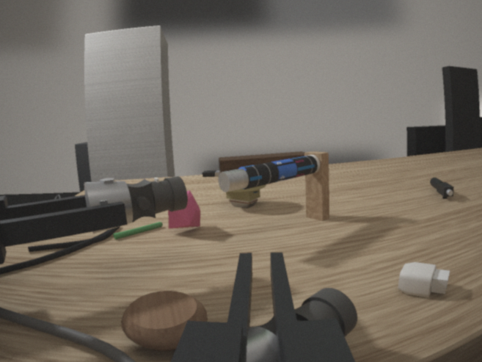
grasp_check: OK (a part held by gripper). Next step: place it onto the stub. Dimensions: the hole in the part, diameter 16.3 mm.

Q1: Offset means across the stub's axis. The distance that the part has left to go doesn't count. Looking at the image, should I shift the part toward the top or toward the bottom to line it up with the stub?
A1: Shift it toward the top of the image.
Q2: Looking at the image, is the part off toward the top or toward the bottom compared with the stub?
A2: It's off toward the bottom of the image.
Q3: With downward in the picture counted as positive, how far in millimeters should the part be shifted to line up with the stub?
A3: -1.8 mm
